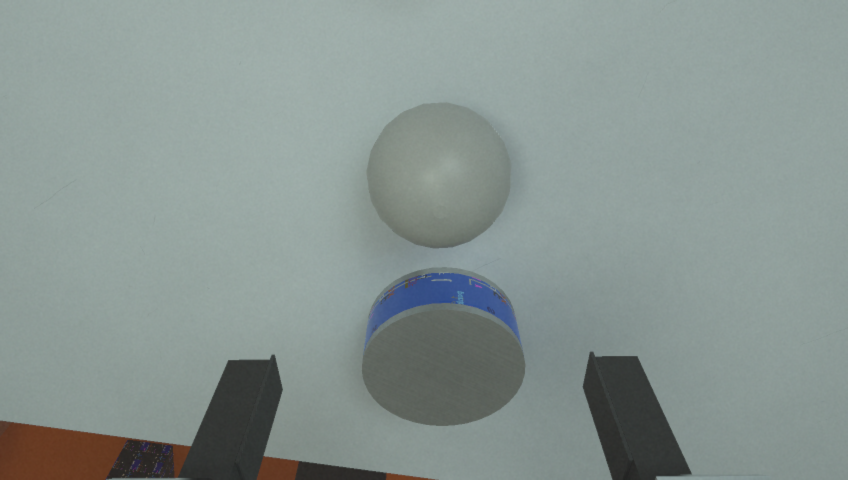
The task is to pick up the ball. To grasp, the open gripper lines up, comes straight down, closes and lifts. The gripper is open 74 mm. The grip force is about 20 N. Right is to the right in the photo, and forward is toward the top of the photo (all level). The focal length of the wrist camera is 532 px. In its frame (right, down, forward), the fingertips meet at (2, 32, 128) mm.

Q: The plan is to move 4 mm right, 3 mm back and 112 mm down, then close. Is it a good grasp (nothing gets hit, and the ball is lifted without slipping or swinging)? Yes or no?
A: Yes

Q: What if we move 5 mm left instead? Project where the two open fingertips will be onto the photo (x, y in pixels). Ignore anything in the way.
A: (259, 372) and (566, 369)

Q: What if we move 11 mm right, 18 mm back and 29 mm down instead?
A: (344, 344) and (586, 341)
